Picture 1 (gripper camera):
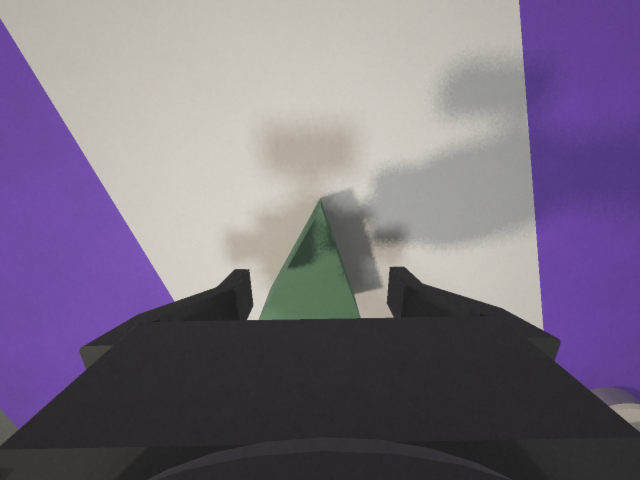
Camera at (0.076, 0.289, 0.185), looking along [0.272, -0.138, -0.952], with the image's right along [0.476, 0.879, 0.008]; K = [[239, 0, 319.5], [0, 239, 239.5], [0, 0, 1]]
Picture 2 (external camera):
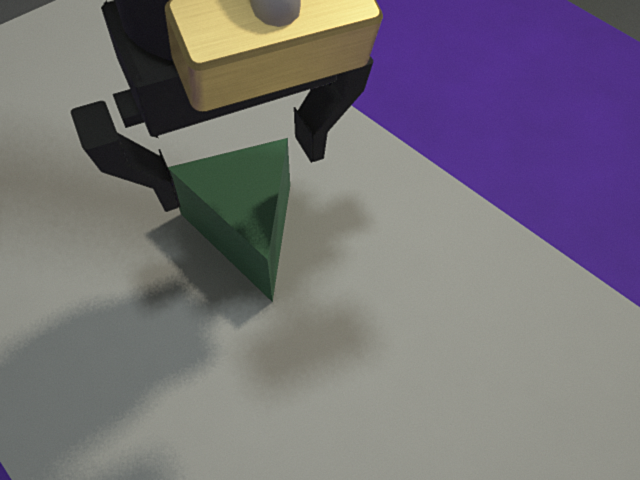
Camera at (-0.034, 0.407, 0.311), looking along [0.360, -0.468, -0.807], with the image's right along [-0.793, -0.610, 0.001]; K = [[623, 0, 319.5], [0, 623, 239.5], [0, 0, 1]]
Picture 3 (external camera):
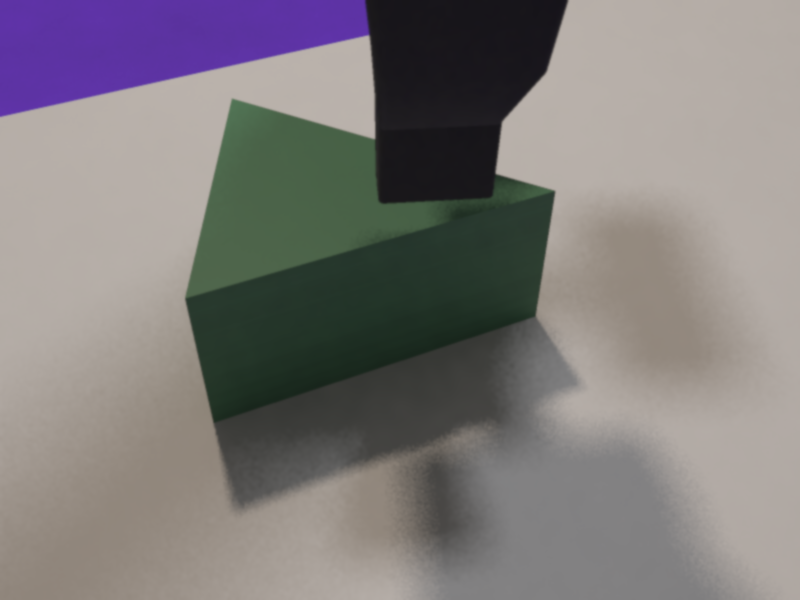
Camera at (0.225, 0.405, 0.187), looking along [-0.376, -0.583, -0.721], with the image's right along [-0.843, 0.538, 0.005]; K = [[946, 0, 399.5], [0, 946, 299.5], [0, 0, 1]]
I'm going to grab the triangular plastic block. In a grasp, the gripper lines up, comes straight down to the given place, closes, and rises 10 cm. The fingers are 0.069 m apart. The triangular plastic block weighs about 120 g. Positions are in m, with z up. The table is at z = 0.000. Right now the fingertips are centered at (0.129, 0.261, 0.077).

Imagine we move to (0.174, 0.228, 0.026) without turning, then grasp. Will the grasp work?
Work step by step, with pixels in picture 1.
Open fingertips: (264, 318) and (352, 317)
Their height above the table: 0.026 m
Way in: a finger hits the triangular plastic block at (357, 319).
Answer: No

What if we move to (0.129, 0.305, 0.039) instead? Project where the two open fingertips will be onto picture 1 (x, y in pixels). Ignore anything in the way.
(324, 228) and (433, 226)

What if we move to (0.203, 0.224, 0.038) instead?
(278, 358) and (367, 357)
